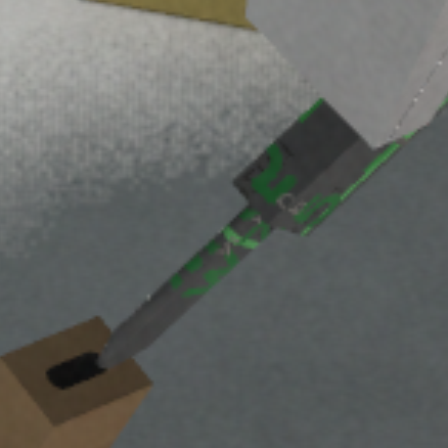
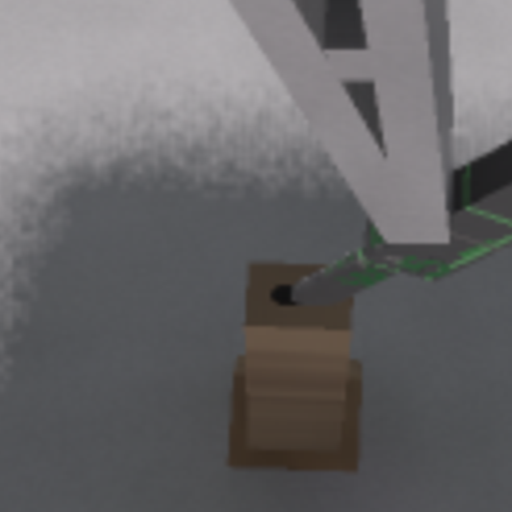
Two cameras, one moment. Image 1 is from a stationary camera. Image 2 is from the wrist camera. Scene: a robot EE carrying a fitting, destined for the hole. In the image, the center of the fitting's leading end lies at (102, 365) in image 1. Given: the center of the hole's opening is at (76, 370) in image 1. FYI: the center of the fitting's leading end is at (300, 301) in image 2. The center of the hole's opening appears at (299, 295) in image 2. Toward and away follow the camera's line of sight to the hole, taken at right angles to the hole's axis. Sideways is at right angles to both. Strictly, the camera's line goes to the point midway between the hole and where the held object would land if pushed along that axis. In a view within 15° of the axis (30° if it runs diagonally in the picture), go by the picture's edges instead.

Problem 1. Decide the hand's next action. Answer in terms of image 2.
Swing the fitting's rear end 32 degrees left, pivoting on its tip. Move the fitting 1 mm away from the camera. Then slide it straight in.
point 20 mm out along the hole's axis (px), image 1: (212, 165)
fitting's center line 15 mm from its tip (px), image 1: (279, 200)
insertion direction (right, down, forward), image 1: [-0.34, 0.67, 0.66]
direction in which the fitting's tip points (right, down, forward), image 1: [-0.68, 0.69, 0.25]
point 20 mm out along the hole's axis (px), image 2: (303, 199)
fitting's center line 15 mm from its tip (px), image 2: (407, 246)
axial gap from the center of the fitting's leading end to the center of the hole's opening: 2 mm
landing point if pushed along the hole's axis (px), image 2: (299, 309)
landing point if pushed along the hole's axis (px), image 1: (89, 385)
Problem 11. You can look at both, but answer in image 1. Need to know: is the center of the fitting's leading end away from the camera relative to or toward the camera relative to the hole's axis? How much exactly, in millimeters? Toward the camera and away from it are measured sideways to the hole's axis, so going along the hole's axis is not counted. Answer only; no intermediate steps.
0 mm
